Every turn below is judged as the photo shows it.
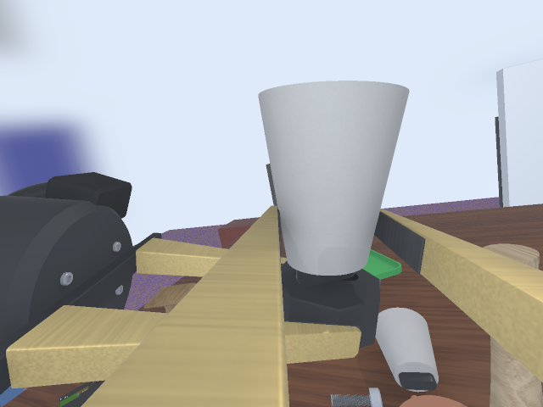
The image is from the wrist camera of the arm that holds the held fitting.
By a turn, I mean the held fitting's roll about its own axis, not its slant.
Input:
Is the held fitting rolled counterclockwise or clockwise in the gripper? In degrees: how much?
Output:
20° counterclockwise
